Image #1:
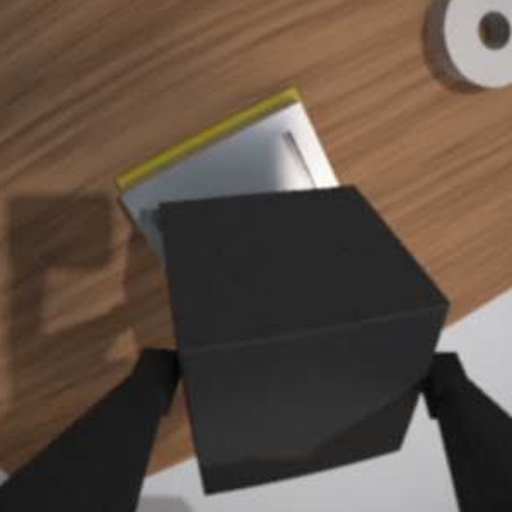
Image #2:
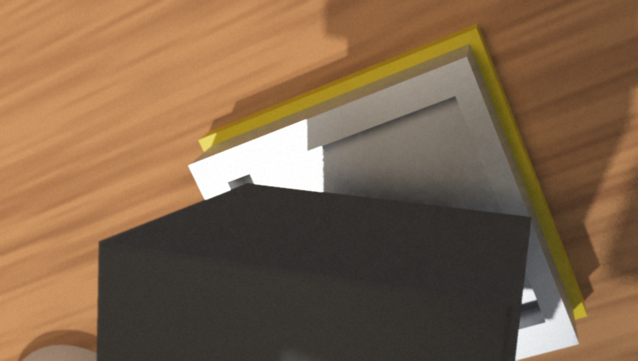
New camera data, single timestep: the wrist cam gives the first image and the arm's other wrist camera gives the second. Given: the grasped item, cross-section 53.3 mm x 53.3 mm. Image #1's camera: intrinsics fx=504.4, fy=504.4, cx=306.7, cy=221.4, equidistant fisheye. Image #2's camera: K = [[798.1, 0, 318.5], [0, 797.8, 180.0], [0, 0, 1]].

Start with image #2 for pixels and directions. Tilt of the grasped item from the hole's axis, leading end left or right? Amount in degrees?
Right, 7°
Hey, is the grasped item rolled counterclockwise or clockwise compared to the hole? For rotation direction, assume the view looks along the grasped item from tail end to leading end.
Clockwise
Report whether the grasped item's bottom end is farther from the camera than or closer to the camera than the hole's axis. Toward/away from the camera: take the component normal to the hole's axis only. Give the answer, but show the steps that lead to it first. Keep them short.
Image #2: leading end at (372, 335), hole at (383, 251)
Image #1: leading end at (258, 272), hole at (252, 235)
Let g be the gap along the axis, d the offset away from image #2's camera, and s the offset to the right in image #2
s ≈ 2.9 mm
In image #2 it looks 15.9 mm out along the axis: 0.43 g + 0.9 d - 0.02 s = 15.9
In image #1 it looks 10.7 mm out along the axis: 0.4 g - 0.81 d - 0.43 s = 10.7
Solving: g = 33.4 mm, d = 1.8 mm
Final answer: Farther
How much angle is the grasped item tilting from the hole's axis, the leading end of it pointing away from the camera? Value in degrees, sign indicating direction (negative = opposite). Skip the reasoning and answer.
+9
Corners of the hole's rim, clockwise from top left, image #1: (143, 207), (290, 130), (351, 261), (221, 327)
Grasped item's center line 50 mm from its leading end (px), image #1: (311, 405)
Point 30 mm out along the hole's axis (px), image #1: (265, 274)
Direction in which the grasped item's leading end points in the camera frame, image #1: [-0.30, -0.51, 0.80]
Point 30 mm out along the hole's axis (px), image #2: (362, 315)
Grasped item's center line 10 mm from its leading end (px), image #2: (359, 354)
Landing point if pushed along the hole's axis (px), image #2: (394, 261)
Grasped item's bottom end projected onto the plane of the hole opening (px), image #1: (245, 230)
